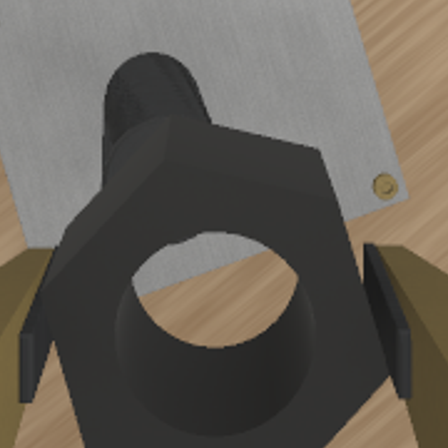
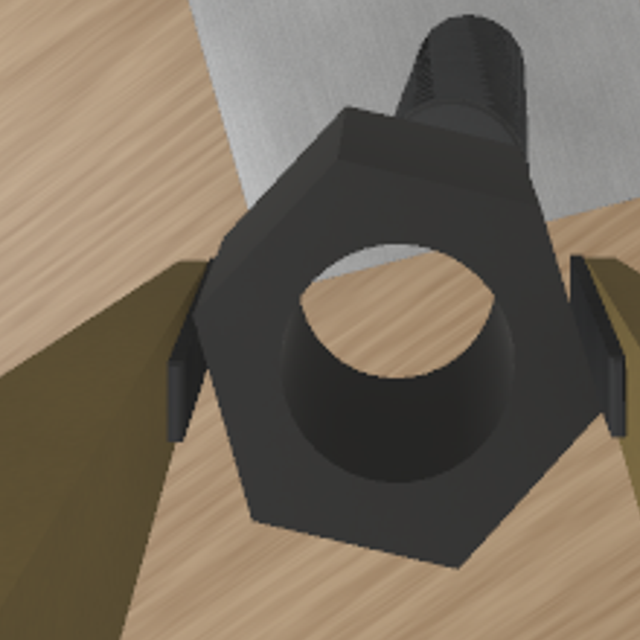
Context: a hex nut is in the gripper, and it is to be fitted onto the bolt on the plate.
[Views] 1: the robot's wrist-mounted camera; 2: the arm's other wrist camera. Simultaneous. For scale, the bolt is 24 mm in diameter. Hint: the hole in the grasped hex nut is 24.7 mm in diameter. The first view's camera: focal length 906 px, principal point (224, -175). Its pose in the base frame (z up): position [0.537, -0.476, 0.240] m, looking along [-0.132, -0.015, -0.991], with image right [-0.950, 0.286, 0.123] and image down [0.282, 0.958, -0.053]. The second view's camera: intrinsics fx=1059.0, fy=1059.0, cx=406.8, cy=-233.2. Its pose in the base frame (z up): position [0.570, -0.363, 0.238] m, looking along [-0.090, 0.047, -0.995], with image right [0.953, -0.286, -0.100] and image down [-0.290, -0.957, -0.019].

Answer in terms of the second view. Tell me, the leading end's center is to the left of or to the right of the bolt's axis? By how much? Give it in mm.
left, 4.9 mm
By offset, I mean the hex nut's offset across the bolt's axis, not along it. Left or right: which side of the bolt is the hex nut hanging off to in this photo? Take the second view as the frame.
left
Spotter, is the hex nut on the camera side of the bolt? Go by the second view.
No
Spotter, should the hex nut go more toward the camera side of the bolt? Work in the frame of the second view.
Yes
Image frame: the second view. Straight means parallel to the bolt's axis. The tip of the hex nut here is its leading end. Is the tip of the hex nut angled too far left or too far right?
Too far left
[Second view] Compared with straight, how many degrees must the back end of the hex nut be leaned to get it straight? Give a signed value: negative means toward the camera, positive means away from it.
+2°
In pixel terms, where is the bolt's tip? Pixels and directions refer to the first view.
(166, 182)
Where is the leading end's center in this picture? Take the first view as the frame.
(215, 260)
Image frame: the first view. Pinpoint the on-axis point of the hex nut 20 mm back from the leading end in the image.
(215, 332)
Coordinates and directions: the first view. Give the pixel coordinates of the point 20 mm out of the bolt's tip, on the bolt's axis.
(173, 224)
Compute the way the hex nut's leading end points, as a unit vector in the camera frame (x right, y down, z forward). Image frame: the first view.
[-0.01, 0.04, 1.00]
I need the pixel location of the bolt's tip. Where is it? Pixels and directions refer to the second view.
(453, 174)
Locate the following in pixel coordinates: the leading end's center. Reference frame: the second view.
(397, 277)
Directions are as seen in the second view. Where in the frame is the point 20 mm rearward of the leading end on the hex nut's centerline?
(397, 361)
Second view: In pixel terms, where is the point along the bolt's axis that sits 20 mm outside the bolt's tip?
(445, 227)
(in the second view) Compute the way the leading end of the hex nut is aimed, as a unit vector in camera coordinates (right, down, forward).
[-0.01, 0.04, 1.00]
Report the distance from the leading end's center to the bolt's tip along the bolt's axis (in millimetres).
34.9 mm
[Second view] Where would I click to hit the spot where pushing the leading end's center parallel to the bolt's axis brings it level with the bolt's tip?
(421, 174)
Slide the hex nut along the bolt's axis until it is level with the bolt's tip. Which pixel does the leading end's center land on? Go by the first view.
(193, 180)
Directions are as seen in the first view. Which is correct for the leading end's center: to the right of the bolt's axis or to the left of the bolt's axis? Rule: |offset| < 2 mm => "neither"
right
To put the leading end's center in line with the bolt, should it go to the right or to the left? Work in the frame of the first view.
left
